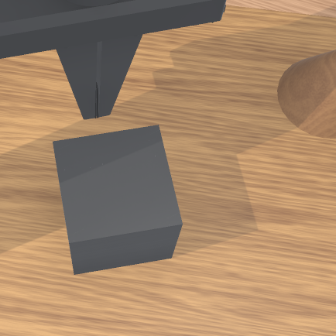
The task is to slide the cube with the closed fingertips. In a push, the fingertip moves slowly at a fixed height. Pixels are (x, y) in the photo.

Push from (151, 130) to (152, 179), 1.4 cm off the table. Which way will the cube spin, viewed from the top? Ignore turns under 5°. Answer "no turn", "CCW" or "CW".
CW
